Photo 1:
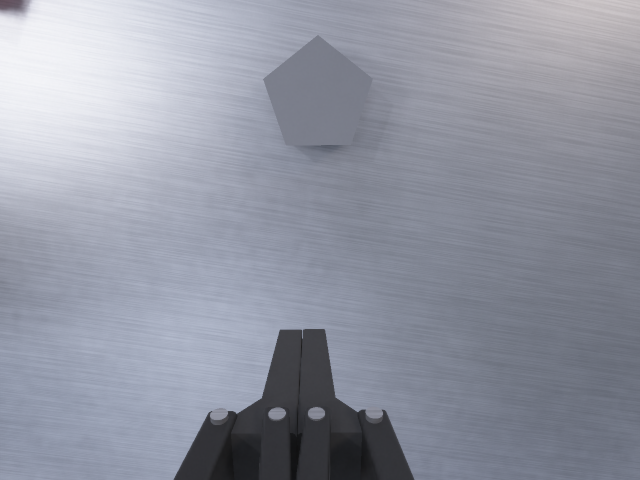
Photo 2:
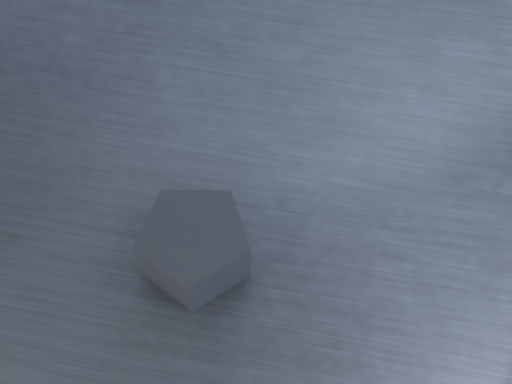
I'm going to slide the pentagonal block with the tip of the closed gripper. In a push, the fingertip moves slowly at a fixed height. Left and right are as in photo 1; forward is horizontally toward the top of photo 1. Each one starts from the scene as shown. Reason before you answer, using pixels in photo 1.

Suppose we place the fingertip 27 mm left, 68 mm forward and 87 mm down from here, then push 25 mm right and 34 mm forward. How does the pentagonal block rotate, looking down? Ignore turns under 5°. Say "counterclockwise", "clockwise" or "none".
Center of mass: (317, 99)
Path: (256, 151) to (301, 84)
Looking along the push, its line passes 11 mm left of the center of mass.
Pushing on the left turns it clockwise.
Answer: clockwise

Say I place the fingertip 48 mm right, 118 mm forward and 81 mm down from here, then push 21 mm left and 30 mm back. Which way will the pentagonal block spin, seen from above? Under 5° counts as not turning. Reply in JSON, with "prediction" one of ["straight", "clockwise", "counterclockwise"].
Center of mass: (317, 99)
Path: (401, 49) to (356, 112)
Looking along the push, its line passes 20 mm left of the center of mass.
Pushing on the left turns it clockwise.
Answer: {"prediction": "clockwise"}
